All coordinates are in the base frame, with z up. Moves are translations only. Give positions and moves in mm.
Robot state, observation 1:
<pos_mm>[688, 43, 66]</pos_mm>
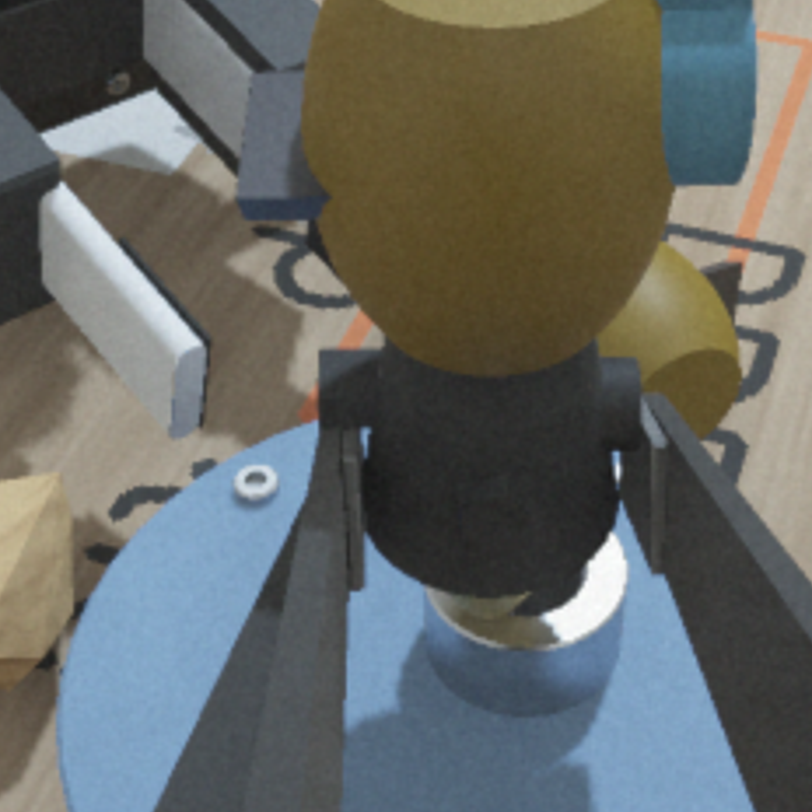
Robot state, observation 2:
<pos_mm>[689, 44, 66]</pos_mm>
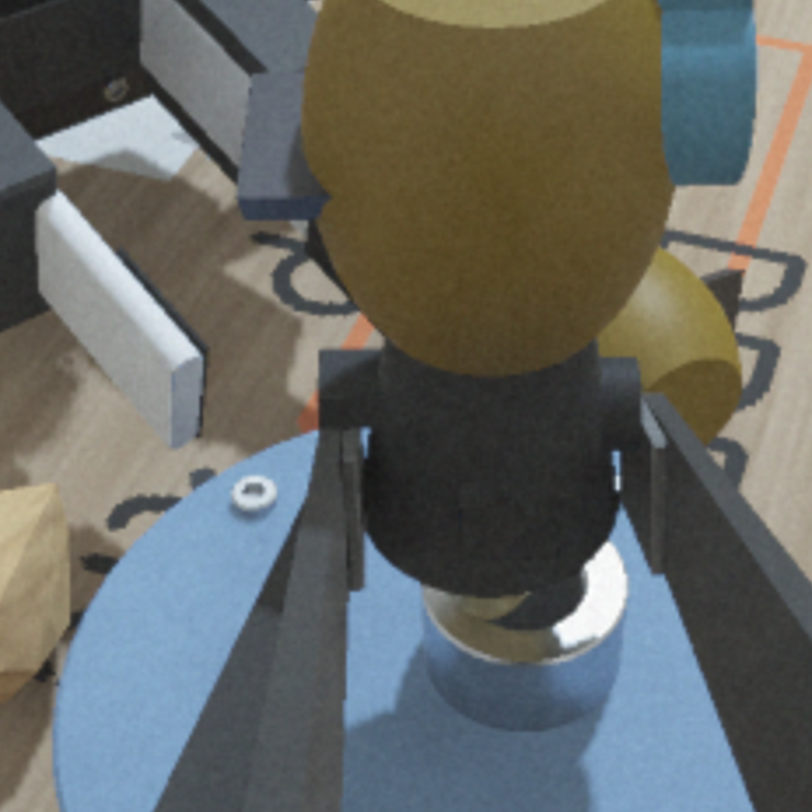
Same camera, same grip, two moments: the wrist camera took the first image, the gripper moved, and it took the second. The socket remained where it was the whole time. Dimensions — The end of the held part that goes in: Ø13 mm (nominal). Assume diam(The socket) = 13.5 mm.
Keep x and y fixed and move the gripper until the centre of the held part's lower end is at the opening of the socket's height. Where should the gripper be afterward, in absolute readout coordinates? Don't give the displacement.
[689, 44, 65]
